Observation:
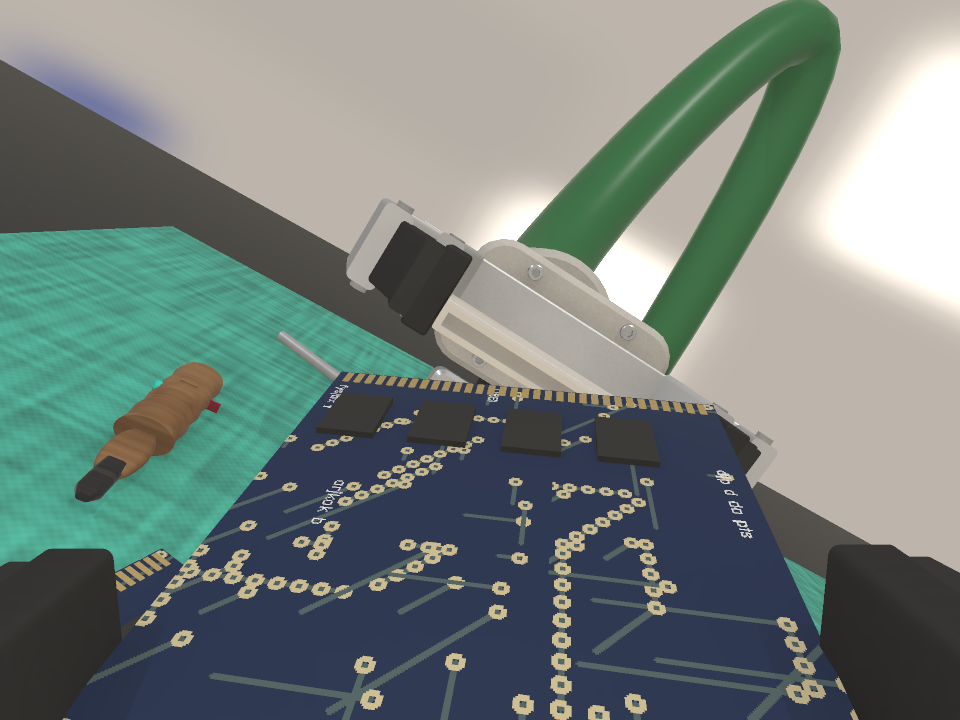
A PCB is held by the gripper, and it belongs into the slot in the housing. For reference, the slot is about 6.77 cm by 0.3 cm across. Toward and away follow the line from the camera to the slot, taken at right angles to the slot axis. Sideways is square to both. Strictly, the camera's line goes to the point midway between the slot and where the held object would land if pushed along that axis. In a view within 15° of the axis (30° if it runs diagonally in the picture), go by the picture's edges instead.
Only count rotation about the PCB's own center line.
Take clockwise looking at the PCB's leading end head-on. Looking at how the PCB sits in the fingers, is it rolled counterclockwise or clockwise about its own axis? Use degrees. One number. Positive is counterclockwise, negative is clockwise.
1.8

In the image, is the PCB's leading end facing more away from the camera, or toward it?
away

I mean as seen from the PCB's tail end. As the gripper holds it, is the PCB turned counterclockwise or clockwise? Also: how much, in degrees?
1.8 degrees clockwise

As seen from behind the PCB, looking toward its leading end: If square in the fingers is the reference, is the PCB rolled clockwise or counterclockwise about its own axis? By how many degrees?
1.8 degrees clockwise
